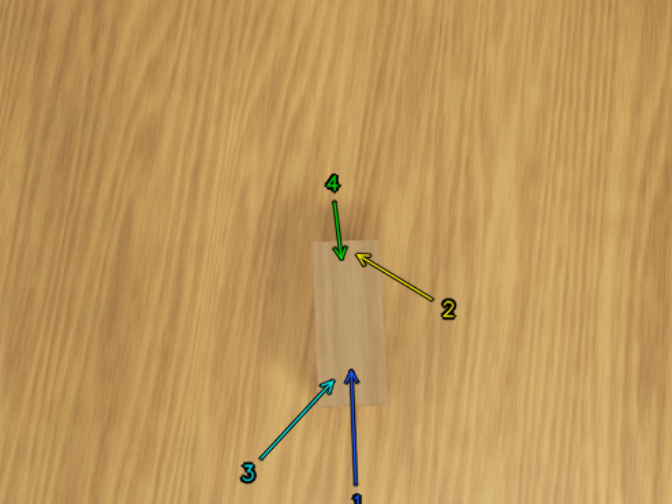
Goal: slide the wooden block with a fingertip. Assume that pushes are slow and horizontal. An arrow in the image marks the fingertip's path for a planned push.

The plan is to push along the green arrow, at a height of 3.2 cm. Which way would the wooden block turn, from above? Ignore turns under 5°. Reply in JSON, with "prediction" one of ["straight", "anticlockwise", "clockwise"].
{"prediction": "straight"}
